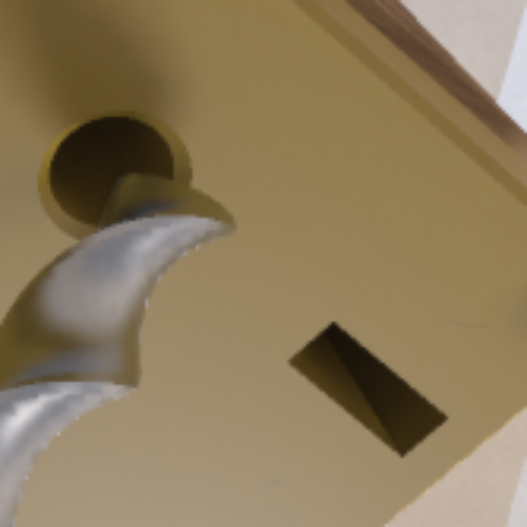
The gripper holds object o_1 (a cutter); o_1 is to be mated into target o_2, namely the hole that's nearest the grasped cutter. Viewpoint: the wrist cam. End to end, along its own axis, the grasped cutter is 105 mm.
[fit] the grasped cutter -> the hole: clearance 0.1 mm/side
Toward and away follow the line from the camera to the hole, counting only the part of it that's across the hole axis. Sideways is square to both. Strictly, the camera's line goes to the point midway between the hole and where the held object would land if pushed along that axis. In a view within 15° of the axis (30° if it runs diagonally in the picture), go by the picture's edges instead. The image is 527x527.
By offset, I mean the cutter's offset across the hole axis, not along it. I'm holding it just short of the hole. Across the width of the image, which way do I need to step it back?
To the left.

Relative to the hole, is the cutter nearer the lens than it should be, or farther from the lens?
Farther

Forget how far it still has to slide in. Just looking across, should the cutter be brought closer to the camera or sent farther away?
closer

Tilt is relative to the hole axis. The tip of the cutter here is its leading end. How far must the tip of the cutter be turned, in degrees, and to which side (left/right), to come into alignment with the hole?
28.0 degrees, left
